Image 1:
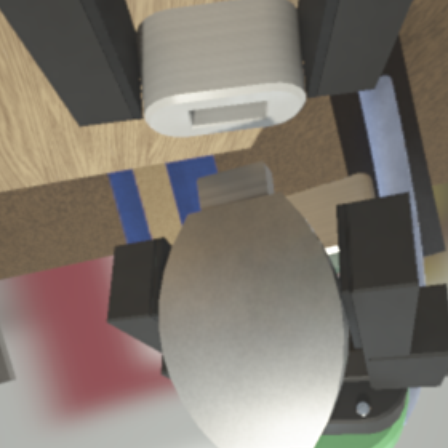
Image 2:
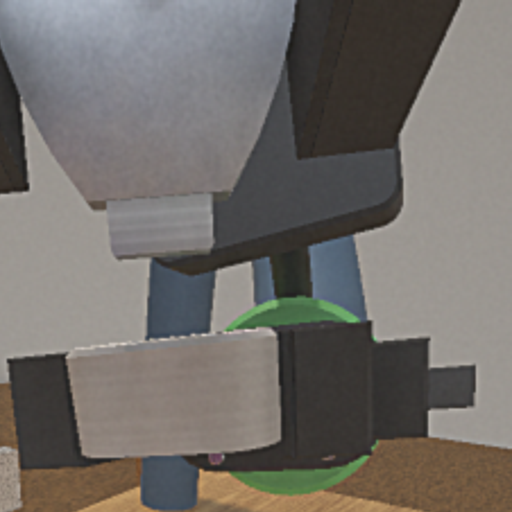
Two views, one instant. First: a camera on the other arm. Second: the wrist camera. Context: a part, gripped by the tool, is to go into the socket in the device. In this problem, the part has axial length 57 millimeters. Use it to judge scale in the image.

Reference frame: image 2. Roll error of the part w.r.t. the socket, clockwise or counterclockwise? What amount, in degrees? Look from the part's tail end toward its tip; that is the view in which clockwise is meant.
17 deg counterclockwise
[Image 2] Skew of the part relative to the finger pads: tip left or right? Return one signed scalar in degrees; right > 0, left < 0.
-2
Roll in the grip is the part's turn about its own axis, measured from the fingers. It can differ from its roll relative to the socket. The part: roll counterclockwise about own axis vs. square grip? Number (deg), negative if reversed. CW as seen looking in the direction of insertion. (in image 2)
0
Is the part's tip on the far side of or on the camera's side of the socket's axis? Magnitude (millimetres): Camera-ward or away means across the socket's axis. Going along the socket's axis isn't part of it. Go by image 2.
0.1 mm to the camera's side
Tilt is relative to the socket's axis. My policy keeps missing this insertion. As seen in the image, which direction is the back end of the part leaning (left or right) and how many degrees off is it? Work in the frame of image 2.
Right, 2 degrees
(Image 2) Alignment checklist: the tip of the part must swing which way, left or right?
right
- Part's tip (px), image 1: [234, 173]
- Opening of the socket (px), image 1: [228, 115]
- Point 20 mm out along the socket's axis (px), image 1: [238, 215]
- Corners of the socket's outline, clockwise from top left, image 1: [188, 111], [267, 101], [265, 118], [192, 127]
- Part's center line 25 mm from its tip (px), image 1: [249, 295]
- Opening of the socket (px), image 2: [172, 338]
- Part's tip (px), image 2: [163, 254]
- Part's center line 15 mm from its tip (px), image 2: [154, 133]
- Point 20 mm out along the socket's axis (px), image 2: [156, 188]
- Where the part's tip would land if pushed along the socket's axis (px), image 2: [172, 338]
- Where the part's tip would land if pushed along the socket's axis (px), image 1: [228, 115]
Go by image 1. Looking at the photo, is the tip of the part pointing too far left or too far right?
It's pointing too far left.
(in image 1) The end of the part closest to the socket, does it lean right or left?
It leans left.
